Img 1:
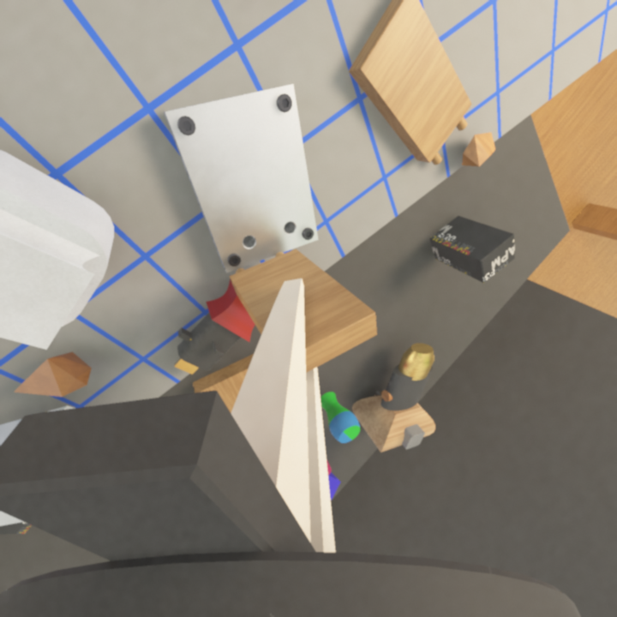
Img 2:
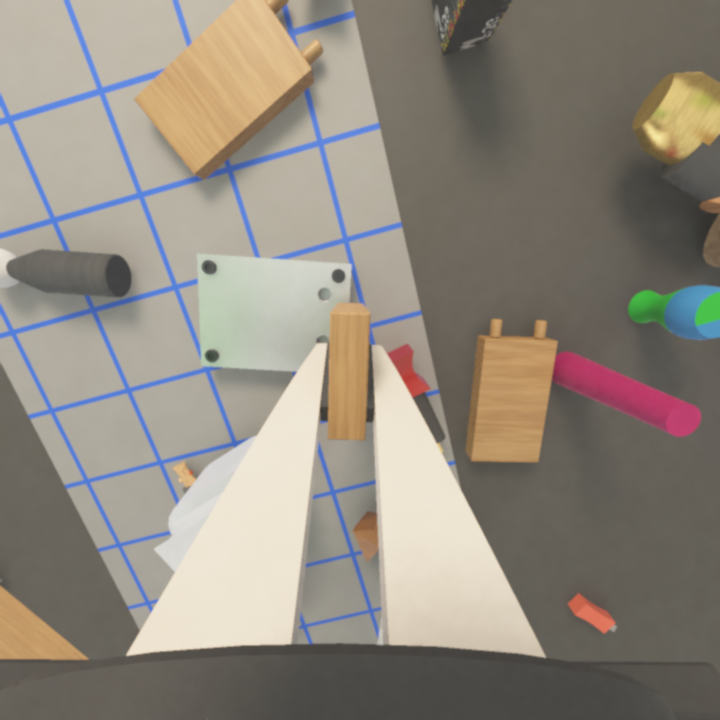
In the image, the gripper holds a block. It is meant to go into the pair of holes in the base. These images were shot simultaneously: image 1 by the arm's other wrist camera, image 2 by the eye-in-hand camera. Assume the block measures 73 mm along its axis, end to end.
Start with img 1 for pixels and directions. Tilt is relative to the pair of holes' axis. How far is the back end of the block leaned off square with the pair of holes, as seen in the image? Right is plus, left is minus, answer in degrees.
2°
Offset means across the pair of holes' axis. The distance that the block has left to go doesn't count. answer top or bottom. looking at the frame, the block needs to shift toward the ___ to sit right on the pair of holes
top
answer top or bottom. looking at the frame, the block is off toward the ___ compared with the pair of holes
bottom
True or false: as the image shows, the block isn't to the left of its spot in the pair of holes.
False
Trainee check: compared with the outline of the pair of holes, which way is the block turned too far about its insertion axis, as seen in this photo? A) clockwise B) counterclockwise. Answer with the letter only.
B
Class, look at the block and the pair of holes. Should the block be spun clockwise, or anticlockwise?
clockwise
